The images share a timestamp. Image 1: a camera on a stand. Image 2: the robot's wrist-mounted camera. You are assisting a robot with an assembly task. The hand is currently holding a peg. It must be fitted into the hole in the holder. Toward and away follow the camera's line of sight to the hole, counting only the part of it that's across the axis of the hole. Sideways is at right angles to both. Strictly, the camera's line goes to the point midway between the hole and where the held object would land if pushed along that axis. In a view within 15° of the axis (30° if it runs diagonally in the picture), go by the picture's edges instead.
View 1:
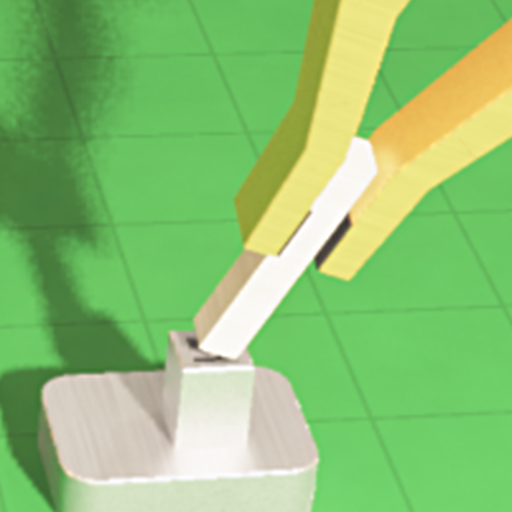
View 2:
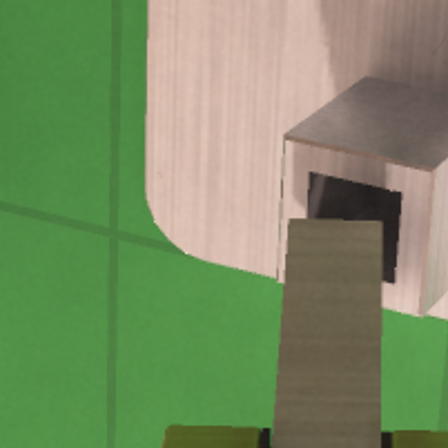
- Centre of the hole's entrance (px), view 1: (211, 348)
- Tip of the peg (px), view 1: (214, 338)
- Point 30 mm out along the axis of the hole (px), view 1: (223, 235)
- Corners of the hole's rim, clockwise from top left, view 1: (185, 337), (228, 335), (238, 359), (194, 362)
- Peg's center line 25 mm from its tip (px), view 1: (270, 264)
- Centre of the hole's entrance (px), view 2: (352, 228)
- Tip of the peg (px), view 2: (335, 257)
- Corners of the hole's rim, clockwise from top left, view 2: (309, 171), (402, 192), (394, 284), (303, 262)
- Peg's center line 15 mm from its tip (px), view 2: (331, 351)
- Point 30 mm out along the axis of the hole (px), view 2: (220, 343)
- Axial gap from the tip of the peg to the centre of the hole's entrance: 4 mm
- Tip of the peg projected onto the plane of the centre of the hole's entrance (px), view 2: (350, 244)
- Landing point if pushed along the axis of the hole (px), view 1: (212, 353)

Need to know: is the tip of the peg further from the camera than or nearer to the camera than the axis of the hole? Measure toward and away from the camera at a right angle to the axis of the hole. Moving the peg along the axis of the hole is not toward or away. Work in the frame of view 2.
Further

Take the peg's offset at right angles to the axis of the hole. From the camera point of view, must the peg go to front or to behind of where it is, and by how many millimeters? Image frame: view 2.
To front, 1 mm

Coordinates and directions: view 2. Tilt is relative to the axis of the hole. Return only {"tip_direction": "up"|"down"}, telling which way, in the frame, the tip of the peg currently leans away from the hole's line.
{"tip_direction": "up"}

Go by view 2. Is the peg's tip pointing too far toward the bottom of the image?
No

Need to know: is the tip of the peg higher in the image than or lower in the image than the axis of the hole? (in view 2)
Lower

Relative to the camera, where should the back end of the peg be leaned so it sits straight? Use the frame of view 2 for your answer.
Away from the camera

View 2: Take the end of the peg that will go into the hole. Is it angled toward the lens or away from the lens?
Away from the lens

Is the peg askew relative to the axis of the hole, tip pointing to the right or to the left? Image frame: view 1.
Left

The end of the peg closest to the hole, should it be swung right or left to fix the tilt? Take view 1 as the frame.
It should be swung right.

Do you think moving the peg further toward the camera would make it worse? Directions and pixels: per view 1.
Yes

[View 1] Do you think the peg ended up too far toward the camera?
Yes
